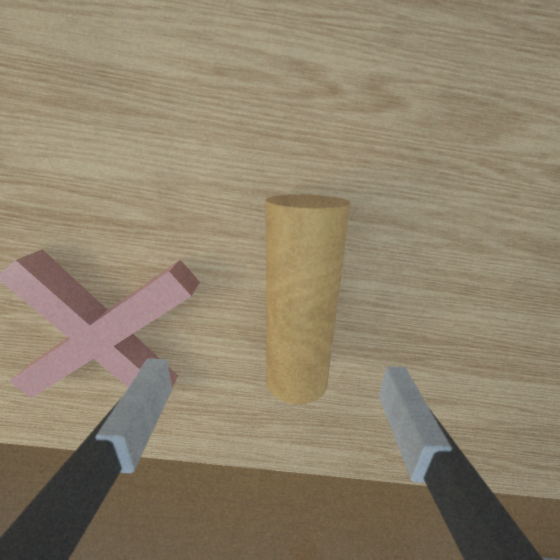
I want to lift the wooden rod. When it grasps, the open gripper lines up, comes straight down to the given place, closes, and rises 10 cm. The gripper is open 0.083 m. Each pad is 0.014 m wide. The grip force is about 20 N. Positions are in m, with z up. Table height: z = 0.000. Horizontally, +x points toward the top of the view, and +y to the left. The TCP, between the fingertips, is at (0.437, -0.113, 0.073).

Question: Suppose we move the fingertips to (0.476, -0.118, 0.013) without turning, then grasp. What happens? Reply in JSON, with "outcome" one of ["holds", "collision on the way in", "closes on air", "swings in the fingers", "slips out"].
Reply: {"outcome": "holds"}
